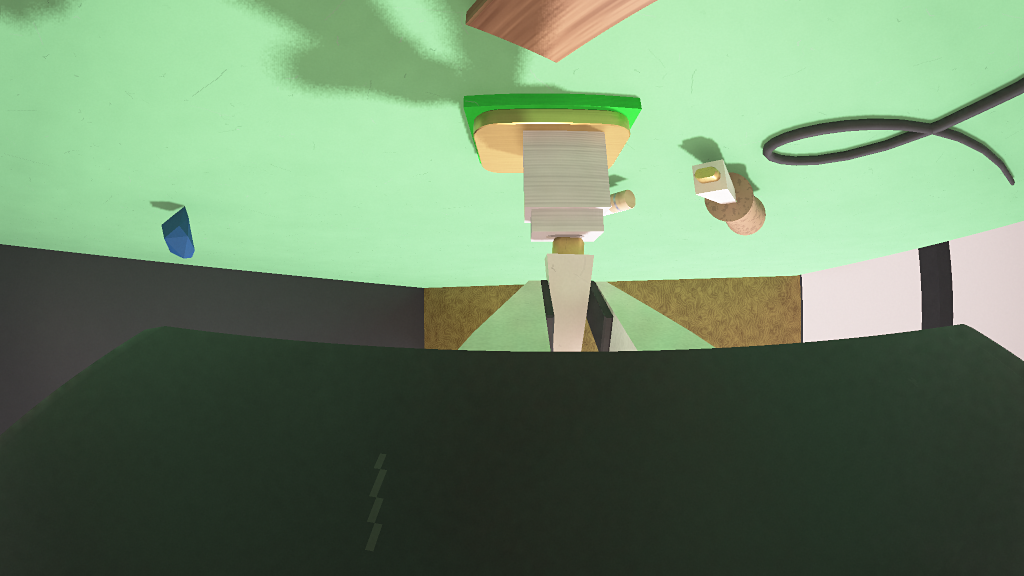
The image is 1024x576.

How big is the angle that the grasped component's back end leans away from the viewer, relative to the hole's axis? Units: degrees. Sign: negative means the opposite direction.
0
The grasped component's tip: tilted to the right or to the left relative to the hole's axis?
Right
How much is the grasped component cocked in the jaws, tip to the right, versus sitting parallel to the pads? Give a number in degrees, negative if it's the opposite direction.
+1
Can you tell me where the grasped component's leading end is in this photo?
[568, 238]
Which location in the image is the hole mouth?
[565, 236]
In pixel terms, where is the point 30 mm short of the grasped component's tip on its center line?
[566, 335]
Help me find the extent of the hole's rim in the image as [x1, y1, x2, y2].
[547, 234, 582, 238]
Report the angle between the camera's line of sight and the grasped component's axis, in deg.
79 degrees
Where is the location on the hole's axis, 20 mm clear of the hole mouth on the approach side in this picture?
[567, 301]
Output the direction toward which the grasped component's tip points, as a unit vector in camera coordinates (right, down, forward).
[0.03, -1.00, 0.05]
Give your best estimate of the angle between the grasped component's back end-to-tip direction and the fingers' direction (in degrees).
68 degrees
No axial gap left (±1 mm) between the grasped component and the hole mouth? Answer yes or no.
Yes
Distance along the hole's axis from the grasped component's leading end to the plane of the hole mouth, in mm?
0.3 mm
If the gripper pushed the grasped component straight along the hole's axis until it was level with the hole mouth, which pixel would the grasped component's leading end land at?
[568, 237]
